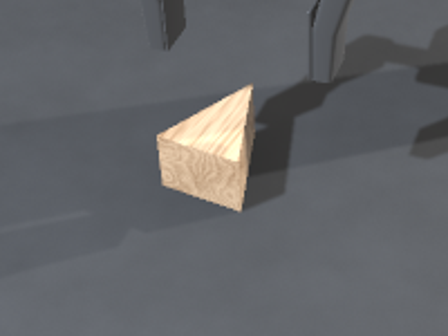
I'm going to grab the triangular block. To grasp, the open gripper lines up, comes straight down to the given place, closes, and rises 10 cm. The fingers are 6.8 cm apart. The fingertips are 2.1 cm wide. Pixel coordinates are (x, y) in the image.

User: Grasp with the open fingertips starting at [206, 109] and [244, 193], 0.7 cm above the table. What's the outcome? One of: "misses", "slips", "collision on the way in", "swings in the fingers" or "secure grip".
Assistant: collision on the way in
